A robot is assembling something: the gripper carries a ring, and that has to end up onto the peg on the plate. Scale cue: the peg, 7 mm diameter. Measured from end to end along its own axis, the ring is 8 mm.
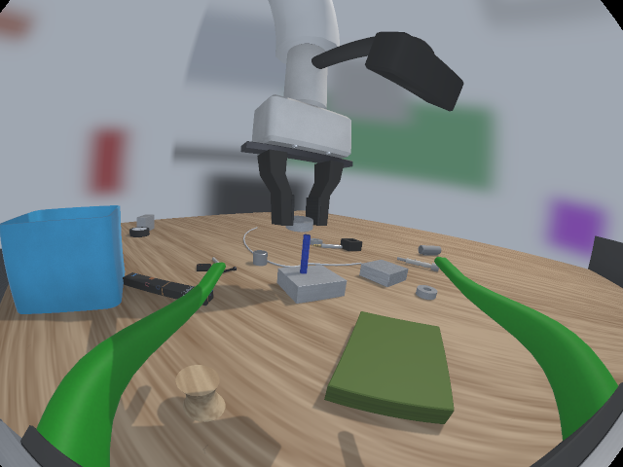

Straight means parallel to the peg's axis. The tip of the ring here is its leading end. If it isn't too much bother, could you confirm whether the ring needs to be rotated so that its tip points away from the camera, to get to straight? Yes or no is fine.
No
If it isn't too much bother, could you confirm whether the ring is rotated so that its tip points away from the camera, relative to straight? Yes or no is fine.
Yes
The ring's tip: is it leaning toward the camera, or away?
away
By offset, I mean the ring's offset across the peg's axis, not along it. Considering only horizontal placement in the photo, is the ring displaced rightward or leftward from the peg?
It's displaced leftward.
